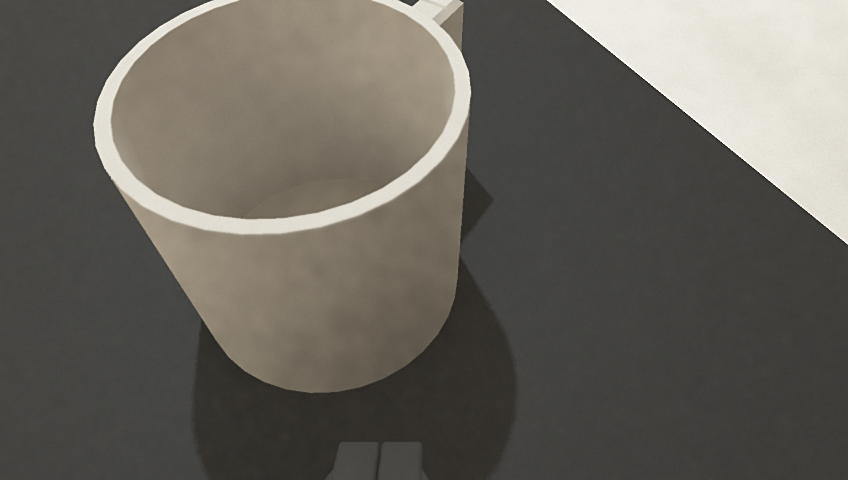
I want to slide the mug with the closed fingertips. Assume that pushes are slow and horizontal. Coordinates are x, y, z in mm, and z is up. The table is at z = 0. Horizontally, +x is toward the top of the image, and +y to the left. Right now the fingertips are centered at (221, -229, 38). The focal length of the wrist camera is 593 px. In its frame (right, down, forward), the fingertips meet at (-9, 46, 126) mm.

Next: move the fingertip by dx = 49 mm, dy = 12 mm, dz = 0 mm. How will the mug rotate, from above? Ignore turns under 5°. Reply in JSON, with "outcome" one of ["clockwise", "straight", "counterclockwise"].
{"outcome": "straight"}
